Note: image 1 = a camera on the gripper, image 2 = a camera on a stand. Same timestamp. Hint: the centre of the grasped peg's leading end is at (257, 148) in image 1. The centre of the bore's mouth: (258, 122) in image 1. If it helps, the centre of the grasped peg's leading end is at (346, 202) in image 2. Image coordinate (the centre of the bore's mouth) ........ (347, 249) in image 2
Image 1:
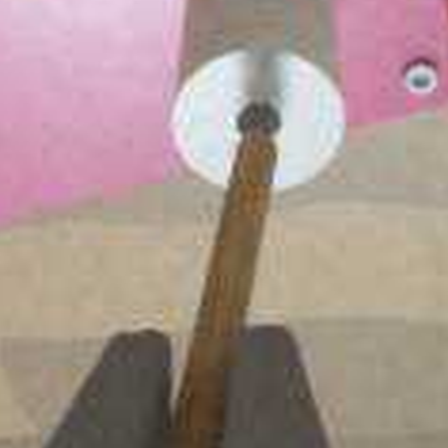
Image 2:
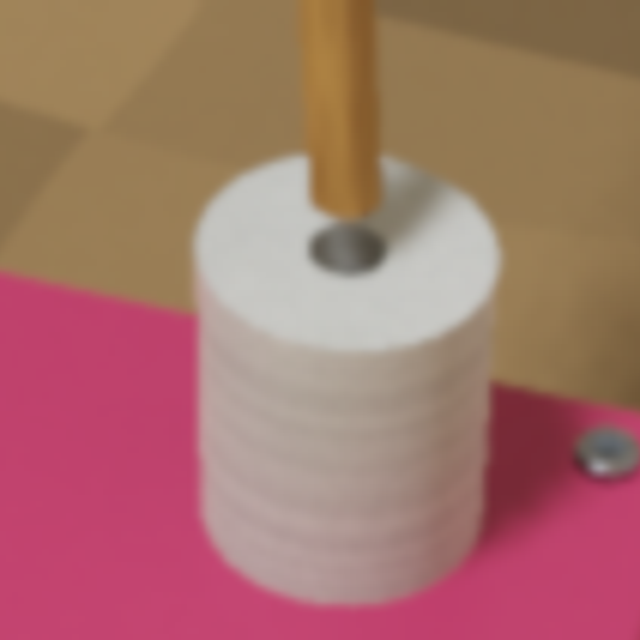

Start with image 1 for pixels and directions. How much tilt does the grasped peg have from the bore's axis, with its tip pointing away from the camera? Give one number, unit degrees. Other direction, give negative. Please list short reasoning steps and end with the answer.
If it were straight, the grasped peg would be seen about 41° from end-on
It's seen about 37° from end-on
Its rear end leans 41 - 37 = 4° towards the camera, so its tip points away from the camera
Answer: 4
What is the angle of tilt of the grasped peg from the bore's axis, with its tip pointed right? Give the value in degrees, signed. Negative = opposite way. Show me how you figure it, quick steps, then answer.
Tip at (257, 148)
30 mm back along its center line: (202, 408)
If it were straight, that would be at (251, 435)
The difference has a component of 49.7 px left
At about 13.4 px/mm, that's 49.7 / 13.4 = 3.7 mm
Its rear end leans asin(3.7 / 30) = 7° that way, so its tip points right
Answer: 7
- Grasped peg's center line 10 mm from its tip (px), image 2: (337, 29)
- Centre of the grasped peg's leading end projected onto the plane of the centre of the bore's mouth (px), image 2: (345, 252)
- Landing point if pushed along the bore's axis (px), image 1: (258, 124)
